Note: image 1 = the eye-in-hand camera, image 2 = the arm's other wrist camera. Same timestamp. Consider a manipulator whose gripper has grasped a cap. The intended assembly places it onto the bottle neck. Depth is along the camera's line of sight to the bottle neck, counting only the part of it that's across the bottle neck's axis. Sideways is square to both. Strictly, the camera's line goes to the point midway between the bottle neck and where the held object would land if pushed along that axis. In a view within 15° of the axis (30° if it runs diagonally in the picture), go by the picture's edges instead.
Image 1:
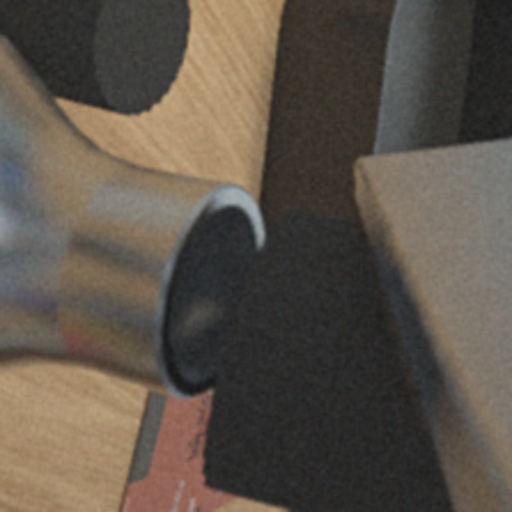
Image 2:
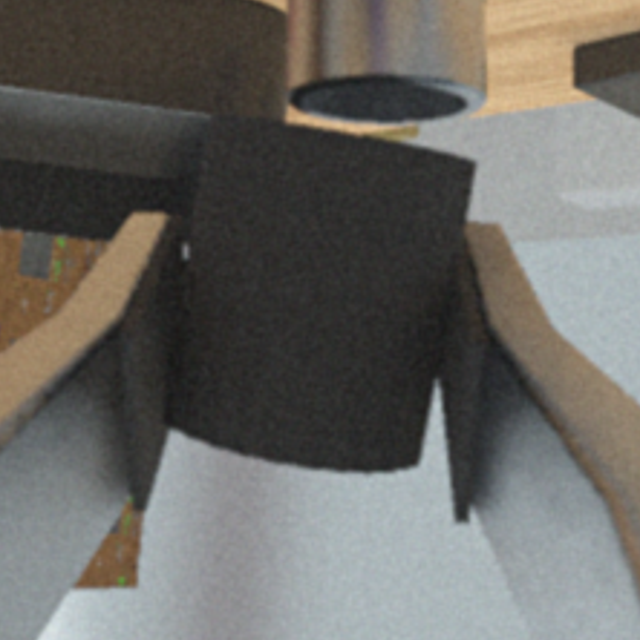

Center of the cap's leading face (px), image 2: (344, 139)
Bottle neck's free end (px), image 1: (218, 293)
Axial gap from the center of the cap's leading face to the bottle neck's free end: 4.0 mm
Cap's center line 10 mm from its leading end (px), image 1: (365, 375)
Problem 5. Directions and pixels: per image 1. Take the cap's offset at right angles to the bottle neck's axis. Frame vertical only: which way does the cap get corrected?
Toward the top
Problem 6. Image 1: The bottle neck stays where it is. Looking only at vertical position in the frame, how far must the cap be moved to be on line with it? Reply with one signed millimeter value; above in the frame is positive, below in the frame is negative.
+4.1 mm
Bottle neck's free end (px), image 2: (385, 104)
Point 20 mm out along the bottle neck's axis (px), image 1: (439, 337)
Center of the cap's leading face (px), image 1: (253, 348)
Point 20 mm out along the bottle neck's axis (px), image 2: (381, 306)
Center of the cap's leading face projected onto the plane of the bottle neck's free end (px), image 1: (213, 338)
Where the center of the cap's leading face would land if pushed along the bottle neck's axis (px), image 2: (345, 99)
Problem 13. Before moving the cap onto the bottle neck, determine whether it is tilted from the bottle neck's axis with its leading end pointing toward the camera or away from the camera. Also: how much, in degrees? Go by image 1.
Toward, 12.4°
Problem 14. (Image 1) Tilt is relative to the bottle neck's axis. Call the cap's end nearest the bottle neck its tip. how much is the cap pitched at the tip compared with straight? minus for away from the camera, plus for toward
+12.4°
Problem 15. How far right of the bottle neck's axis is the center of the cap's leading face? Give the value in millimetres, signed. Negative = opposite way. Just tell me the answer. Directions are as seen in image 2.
-4.0
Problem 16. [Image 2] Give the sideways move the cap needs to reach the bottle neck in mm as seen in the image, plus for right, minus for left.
+4.0 mm
